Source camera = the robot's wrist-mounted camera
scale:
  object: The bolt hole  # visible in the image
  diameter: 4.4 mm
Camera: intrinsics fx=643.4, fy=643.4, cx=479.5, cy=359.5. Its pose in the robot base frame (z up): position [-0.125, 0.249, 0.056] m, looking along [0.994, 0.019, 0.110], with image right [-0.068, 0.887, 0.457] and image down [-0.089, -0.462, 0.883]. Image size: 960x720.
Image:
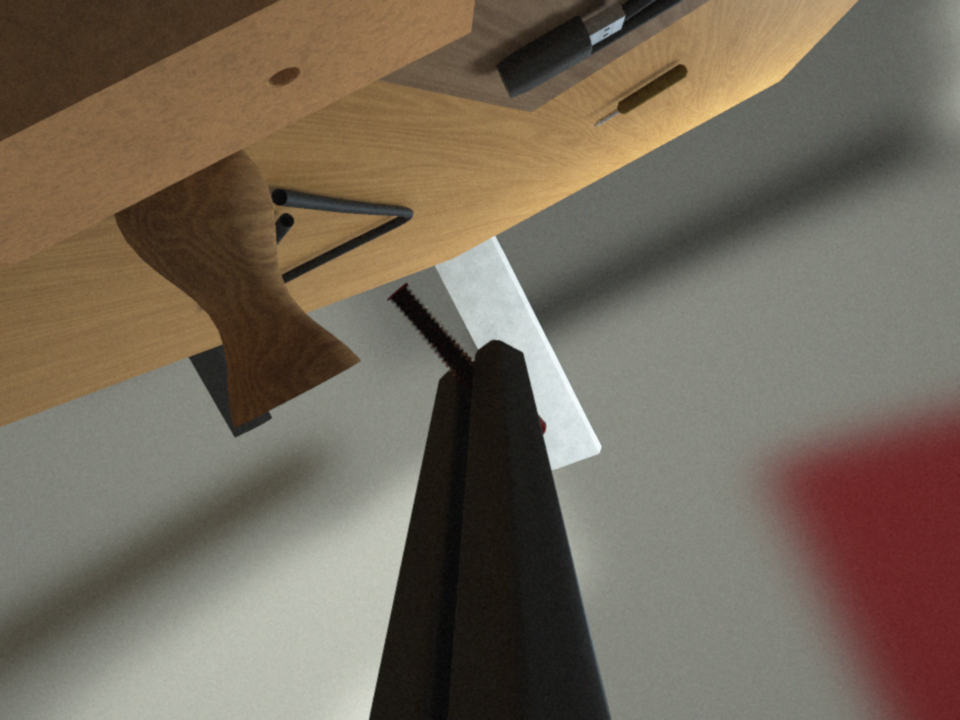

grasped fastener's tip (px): [396, 290]
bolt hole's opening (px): [284, 77]
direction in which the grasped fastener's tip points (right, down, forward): [-0.65, -0.75, -0.13]
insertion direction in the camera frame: [-0.46, -0.88, -0.11]
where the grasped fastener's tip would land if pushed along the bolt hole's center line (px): [284, 77]
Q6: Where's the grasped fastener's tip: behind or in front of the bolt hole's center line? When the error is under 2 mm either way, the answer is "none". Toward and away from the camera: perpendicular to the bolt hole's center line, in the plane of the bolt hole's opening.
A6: none
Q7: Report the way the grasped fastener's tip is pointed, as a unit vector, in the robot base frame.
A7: [-0.02, -0.23, -0.97]
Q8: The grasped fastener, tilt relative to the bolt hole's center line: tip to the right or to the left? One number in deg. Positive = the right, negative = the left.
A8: -13
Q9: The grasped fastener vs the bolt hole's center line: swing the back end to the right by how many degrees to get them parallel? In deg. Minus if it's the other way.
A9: -13
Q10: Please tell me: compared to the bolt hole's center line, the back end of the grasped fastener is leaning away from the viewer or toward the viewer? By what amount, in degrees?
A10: away, 1°
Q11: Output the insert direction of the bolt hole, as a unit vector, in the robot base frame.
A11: [0.00, 0.00, -1.00]
